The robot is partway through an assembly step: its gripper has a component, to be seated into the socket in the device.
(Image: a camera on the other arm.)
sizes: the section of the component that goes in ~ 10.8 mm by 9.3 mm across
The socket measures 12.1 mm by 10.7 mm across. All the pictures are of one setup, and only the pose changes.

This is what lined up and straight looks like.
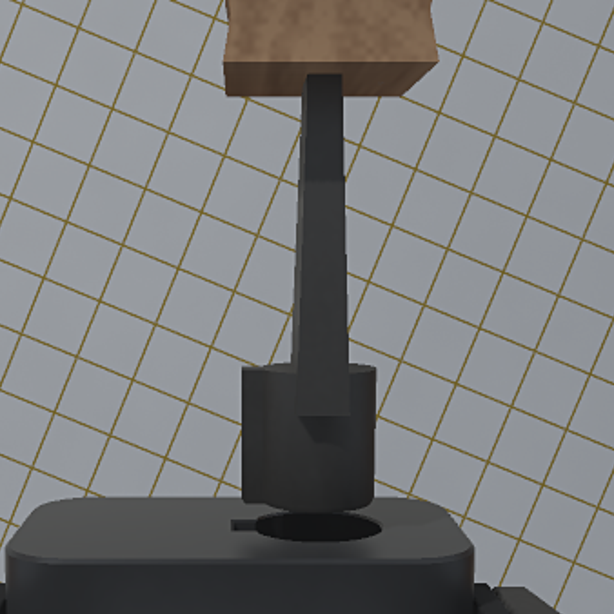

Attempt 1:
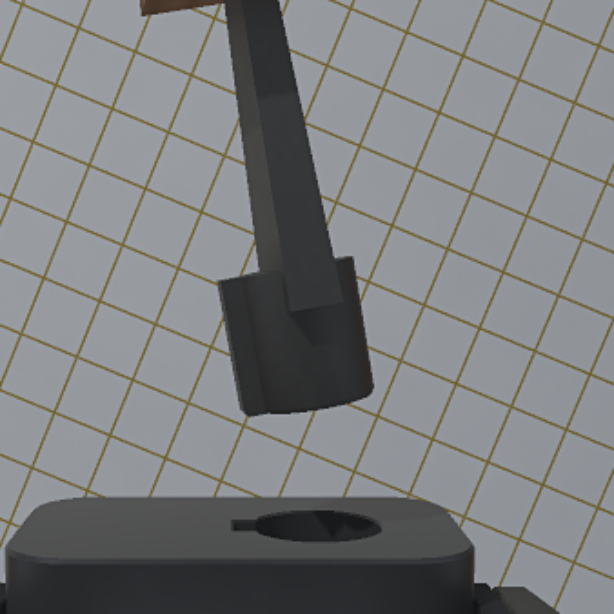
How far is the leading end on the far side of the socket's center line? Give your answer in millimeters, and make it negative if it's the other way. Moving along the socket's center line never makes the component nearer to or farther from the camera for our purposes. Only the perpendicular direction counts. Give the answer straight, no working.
0
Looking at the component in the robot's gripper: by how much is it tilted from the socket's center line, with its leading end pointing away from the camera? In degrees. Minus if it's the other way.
1
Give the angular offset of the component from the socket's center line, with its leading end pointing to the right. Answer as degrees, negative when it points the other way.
10
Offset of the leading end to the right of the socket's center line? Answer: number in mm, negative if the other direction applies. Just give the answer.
0
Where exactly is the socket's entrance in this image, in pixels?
(316, 525)
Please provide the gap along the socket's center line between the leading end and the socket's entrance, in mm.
10 mm
